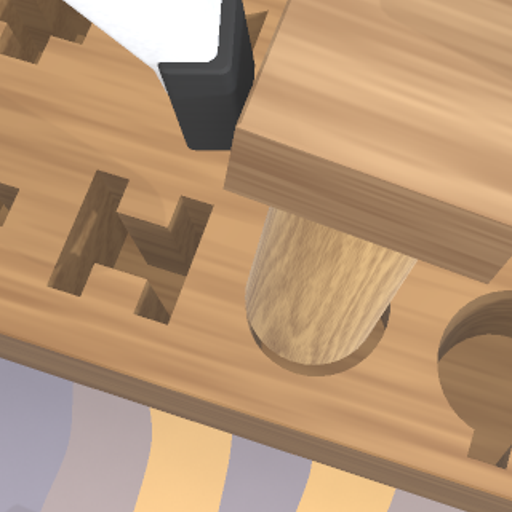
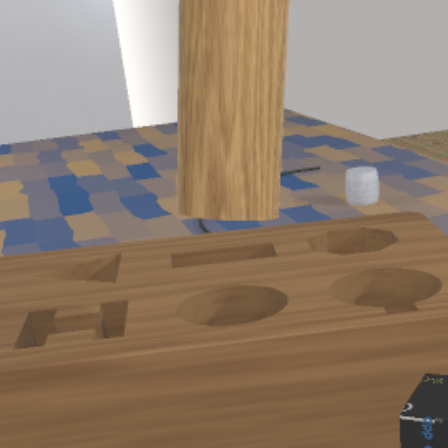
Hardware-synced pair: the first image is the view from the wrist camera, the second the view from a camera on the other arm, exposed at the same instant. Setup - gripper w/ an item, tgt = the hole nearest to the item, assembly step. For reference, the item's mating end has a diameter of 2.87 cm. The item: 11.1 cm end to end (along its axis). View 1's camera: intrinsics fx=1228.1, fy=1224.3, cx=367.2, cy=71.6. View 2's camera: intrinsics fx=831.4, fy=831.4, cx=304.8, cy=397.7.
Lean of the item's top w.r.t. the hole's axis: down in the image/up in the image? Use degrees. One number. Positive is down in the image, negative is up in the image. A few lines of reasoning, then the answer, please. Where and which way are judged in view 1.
Leading end at (312, 298)
50 mm back along its center line: (351, 213)
If it were straight, that would be at (300, 228)
The difference has a component of 15.9 px up in the image
At about 5.4 px/mm, that's 15.9 / 5.4 = 2.9 mm
Its top leans asin(2.9 / 50) = 3° that way, so its leading end points down in the image
Final answer: -3
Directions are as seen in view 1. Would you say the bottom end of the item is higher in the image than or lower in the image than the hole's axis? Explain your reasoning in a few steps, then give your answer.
Leading end at (312, 298), hole at (318, 303)
Gap along the axis ≈ 29.3 mm
Pushed straight in, it lands at (317, 328)
Its miss has a component of 25.3 px down in the image
Scale that way ≈ 4.19 px/mm
Offset = 25.3 / 4.19 = 6.0 mm
Final answer: lower
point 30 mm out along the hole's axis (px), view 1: (313, 269)
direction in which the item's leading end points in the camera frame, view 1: [-0.18, 0.46, 0.87]
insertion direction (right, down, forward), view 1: [0.00, 0.42, 0.91]
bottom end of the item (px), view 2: (228, 213)
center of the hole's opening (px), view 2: (232, 304)
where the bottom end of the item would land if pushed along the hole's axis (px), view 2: (239, 310)
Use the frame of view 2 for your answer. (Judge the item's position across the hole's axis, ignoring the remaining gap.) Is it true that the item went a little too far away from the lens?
No
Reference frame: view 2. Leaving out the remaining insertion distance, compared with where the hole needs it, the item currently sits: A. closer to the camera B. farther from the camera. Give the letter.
A
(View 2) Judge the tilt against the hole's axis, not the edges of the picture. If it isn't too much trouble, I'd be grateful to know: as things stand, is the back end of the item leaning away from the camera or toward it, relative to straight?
Away
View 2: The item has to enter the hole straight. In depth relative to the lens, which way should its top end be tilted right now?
Toward the lens
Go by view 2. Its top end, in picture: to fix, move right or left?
left
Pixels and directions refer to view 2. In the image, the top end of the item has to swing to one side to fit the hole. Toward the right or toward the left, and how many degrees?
Toward the left, 9°
